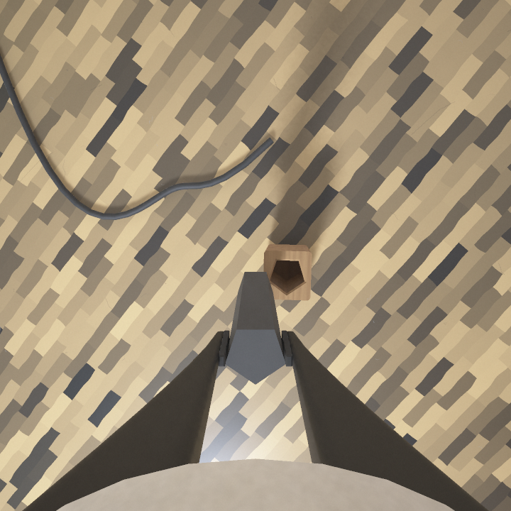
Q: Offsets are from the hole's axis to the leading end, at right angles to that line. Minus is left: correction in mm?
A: 19.2 mm
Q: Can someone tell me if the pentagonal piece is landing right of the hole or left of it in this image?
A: It's landing left of it.
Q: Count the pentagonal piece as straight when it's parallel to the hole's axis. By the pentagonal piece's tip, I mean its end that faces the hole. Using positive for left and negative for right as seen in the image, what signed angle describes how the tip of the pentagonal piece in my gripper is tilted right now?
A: 5°
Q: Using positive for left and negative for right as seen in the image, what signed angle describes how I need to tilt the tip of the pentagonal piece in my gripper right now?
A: -5°
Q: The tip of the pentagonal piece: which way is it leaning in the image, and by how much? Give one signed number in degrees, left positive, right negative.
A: 5°
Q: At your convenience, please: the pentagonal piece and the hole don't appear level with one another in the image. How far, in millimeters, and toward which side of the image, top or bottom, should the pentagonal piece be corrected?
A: Toward the top, 6.2 mm
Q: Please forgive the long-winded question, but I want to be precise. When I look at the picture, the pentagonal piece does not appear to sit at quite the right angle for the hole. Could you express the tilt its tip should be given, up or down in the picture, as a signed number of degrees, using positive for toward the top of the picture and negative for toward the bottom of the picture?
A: -3°
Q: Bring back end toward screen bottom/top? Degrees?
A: Toward screen top, 3°
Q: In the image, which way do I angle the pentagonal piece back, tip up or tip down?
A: Tip down
